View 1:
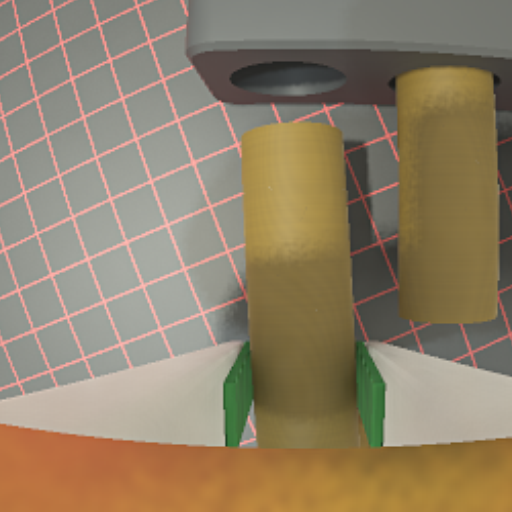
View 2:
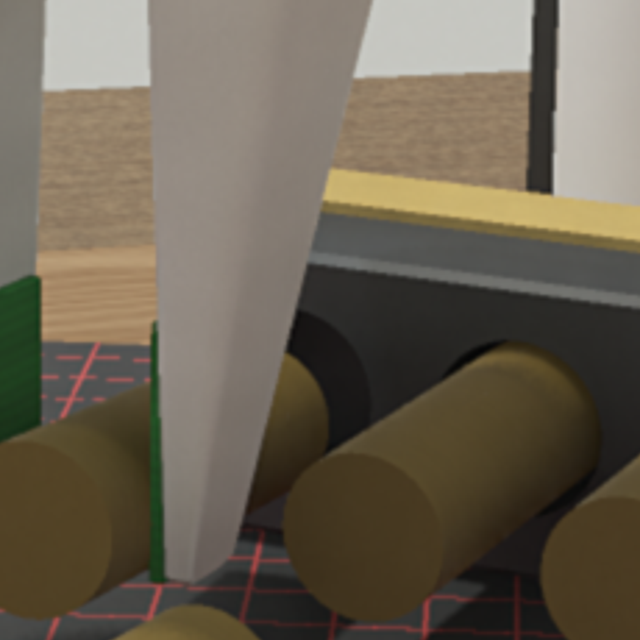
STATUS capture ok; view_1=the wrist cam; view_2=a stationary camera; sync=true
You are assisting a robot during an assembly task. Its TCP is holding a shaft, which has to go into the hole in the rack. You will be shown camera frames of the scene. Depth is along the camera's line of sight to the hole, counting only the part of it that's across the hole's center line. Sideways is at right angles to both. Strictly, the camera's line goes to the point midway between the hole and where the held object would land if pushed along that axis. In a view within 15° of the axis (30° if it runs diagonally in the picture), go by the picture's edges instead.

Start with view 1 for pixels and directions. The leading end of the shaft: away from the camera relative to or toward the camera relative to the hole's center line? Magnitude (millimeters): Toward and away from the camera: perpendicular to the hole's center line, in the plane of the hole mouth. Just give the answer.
Away, 0.6 mm
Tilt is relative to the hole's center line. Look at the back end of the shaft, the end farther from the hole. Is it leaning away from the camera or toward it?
Toward it
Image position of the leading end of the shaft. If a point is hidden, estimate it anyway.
[291, 136]
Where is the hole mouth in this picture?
[288, 80]
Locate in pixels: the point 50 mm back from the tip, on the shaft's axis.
[301, 332]
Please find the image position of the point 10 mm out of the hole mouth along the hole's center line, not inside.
[288, 116]
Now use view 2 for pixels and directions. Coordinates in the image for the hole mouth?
[290, 393]
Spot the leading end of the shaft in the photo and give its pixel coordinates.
[256, 420]
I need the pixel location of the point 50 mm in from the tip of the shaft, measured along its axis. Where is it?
[127, 483]
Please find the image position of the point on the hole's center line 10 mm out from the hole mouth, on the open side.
[264, 408]
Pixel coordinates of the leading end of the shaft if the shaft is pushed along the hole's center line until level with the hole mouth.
[295, 397]
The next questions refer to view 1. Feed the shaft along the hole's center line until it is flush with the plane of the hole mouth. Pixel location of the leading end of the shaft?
[292, 80]
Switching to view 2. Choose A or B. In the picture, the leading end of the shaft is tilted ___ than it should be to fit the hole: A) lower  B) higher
A
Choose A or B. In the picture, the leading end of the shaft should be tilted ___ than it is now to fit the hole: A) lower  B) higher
B
